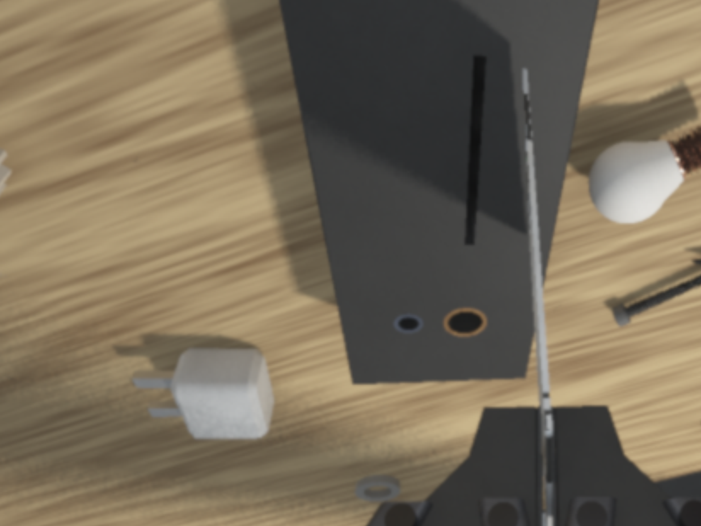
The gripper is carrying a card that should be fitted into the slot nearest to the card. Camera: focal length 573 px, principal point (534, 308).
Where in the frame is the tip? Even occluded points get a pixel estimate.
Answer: (528, 168)
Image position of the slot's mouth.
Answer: (474, 163)
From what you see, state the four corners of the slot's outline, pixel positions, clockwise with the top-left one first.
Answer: (473, 55), (486, 56), (474, 245), (464, 245)
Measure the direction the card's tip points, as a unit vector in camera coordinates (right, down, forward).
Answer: [-0.05, -0.79, 0.61]
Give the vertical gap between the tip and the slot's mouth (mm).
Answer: 4
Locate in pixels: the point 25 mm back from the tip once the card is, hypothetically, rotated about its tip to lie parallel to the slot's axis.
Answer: (542, 232)
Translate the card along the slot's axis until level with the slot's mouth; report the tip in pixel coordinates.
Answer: (526, 159)
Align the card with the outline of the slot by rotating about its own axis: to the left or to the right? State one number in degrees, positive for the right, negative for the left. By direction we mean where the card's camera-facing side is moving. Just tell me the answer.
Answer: +9
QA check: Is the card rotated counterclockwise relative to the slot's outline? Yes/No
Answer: Yes
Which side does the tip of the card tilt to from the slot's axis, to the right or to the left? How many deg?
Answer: 5 degrees right
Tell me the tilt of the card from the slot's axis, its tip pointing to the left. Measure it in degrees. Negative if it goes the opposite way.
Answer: -5
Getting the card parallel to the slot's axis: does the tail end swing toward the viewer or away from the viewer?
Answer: toward
